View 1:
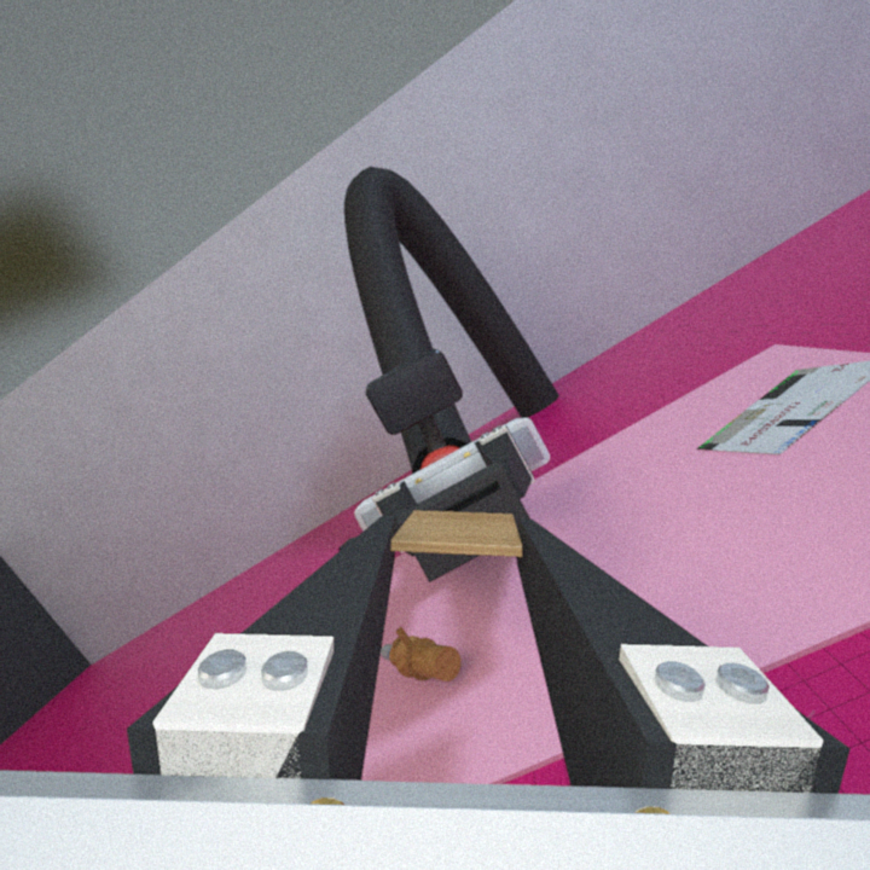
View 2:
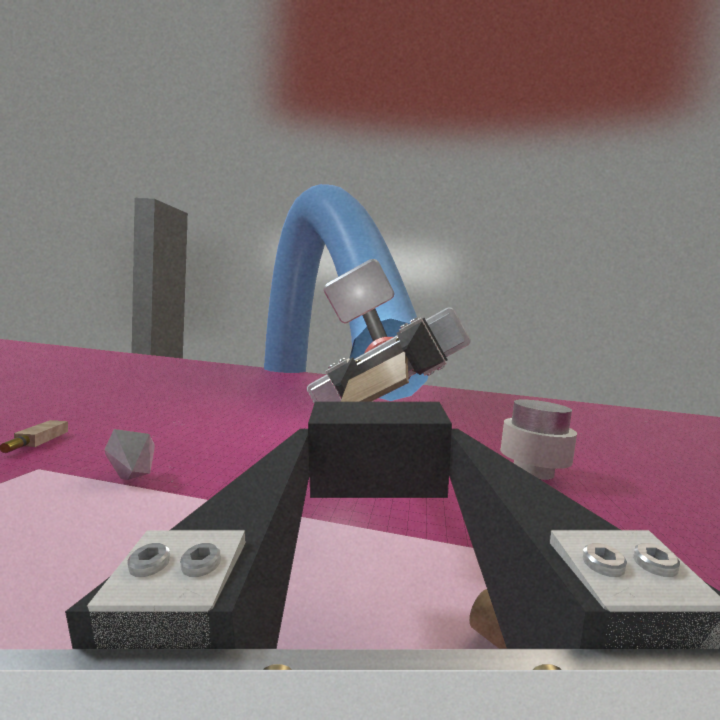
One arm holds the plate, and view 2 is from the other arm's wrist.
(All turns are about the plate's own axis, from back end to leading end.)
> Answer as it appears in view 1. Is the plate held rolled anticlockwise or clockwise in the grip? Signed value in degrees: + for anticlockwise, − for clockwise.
0
